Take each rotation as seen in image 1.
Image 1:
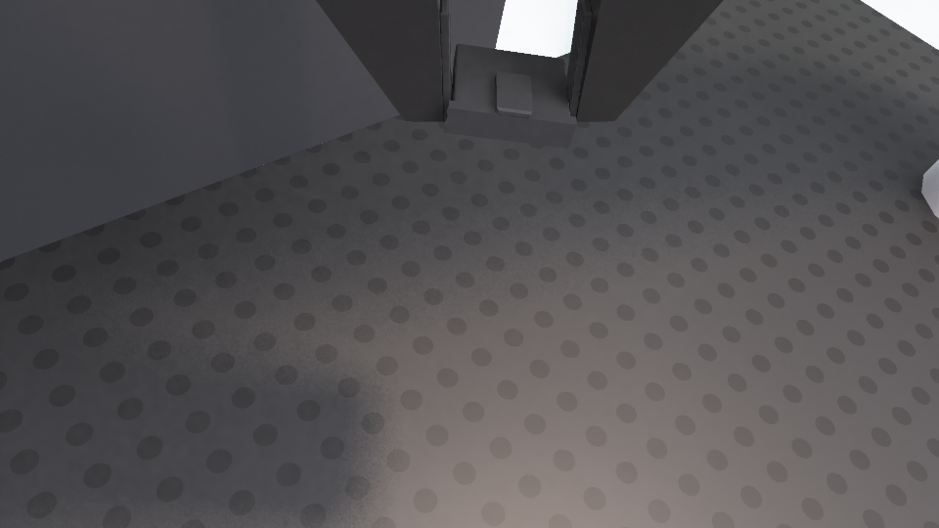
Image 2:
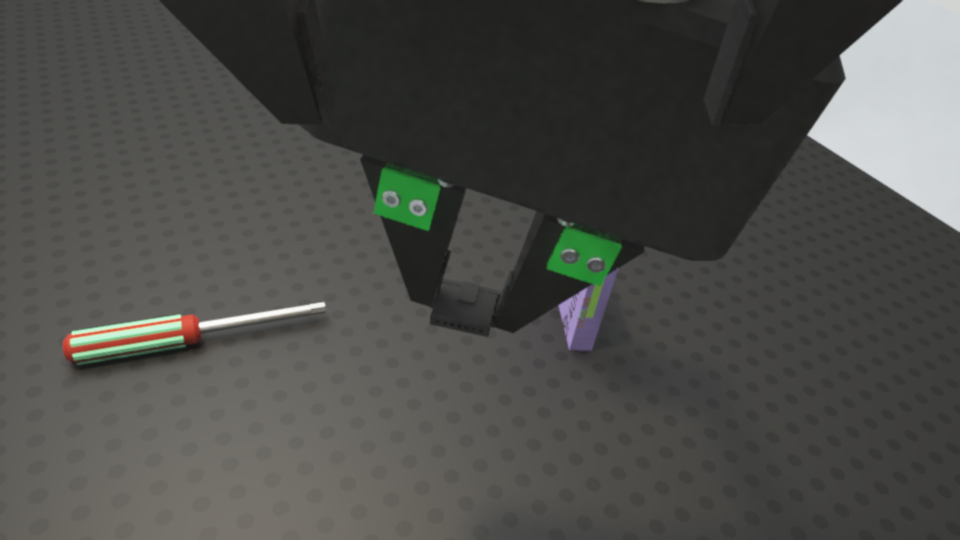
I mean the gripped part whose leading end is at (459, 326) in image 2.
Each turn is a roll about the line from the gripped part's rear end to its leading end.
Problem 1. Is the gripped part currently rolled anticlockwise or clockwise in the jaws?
Clockwise
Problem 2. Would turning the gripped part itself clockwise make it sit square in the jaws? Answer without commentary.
No
